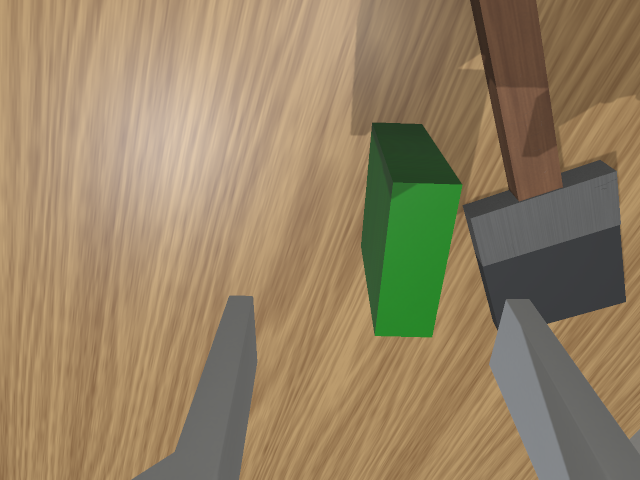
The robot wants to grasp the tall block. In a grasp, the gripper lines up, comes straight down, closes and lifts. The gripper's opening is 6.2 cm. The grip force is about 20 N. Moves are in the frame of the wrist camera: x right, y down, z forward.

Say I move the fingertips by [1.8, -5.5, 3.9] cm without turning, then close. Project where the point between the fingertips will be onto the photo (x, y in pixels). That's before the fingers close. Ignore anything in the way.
[416, 146]

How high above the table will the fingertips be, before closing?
3.7 cm

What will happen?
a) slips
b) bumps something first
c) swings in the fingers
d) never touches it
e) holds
e
